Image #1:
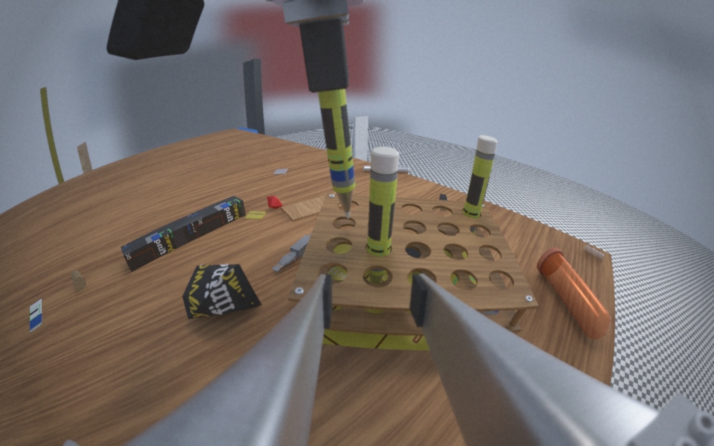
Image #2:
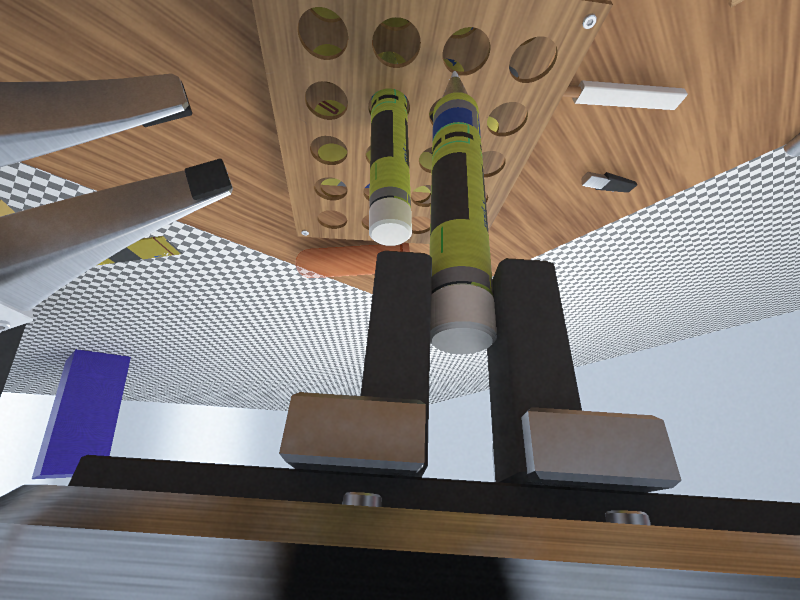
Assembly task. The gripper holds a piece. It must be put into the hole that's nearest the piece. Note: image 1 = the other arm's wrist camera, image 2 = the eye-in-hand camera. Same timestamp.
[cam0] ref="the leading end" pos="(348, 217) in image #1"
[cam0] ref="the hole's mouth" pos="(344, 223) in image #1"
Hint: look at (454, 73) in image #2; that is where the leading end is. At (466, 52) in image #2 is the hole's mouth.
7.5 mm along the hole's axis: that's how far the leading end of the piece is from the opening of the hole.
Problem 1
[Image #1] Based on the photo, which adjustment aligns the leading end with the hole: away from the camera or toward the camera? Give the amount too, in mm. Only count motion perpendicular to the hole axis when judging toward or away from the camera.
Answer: away, 4.7 mm
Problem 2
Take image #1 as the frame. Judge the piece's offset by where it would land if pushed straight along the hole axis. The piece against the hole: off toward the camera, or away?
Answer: toward the camera
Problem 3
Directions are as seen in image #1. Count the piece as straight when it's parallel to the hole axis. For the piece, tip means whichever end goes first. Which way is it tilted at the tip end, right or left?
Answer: right
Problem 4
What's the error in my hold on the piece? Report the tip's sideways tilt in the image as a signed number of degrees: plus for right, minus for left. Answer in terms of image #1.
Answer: 6°
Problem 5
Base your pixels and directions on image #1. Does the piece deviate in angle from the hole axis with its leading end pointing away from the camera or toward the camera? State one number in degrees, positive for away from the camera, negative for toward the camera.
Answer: 5
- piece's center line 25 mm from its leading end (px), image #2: (455, 112)
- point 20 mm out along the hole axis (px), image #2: (471, 87)
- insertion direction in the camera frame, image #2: [-0.02, -0.90, 0.44]
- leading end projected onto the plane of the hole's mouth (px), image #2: (453, 60)
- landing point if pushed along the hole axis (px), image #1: (348, 226)
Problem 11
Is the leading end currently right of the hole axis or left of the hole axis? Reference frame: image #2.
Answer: left
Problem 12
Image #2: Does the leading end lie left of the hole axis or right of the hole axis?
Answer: left
